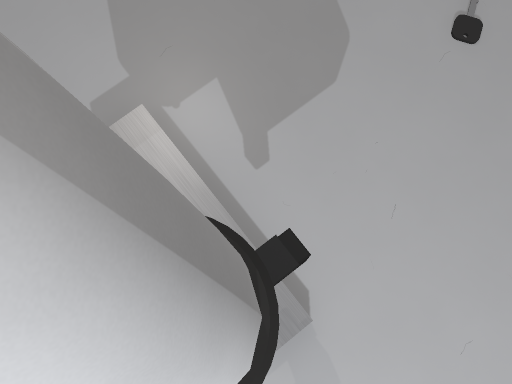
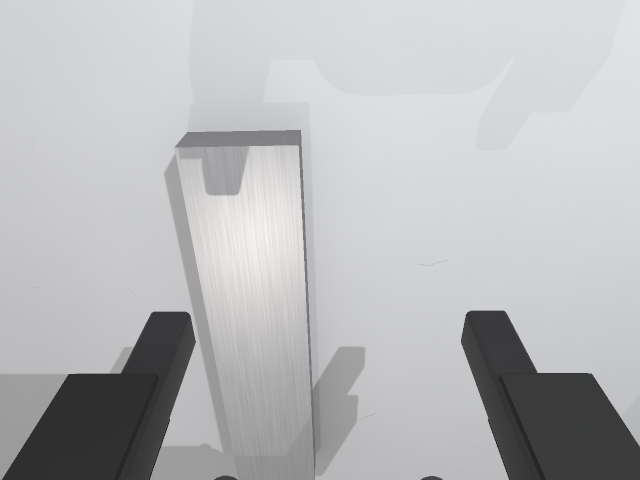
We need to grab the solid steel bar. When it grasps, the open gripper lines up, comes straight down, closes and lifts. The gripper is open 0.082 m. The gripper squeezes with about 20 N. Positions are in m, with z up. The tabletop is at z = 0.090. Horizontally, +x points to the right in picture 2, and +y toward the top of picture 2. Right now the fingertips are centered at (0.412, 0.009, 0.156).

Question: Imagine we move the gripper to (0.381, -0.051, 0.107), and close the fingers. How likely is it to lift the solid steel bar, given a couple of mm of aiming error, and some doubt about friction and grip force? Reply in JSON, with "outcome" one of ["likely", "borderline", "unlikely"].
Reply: {"outcome": "borderline"}
